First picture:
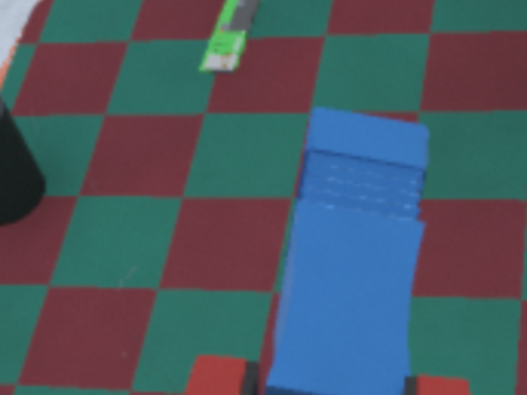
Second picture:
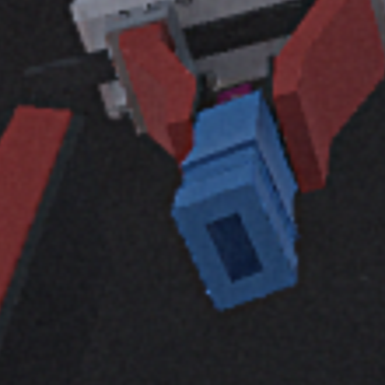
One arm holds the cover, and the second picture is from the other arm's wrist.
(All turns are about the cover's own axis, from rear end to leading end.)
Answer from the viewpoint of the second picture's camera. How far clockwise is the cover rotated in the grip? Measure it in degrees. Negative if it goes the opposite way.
-6
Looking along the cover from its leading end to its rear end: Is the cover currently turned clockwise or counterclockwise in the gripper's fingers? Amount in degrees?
Counterclockwise, 6 degrees
